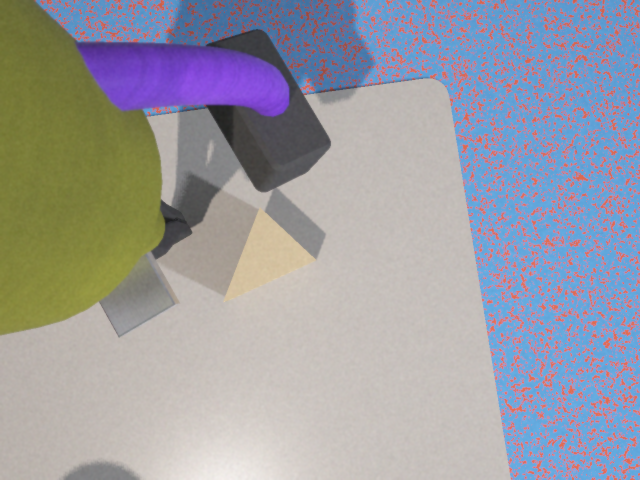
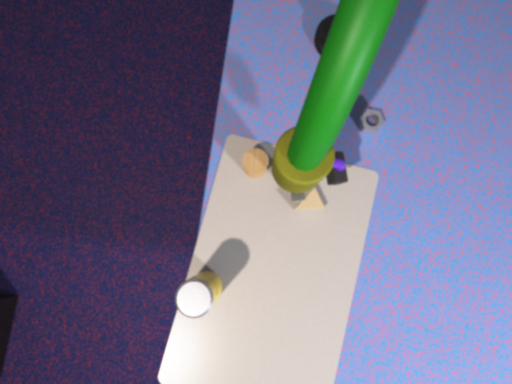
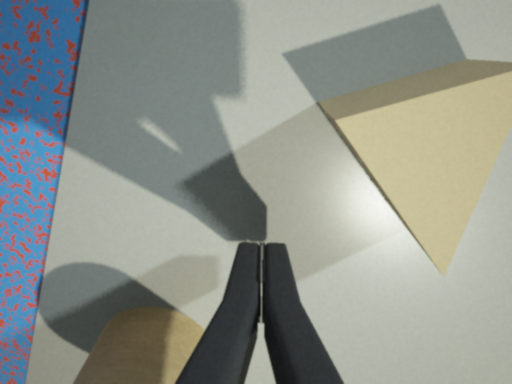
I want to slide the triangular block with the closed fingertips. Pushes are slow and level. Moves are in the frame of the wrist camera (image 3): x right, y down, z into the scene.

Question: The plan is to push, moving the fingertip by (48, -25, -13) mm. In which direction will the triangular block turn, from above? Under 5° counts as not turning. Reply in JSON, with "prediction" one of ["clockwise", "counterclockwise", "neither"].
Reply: {"prediction": "counterclockwise"}
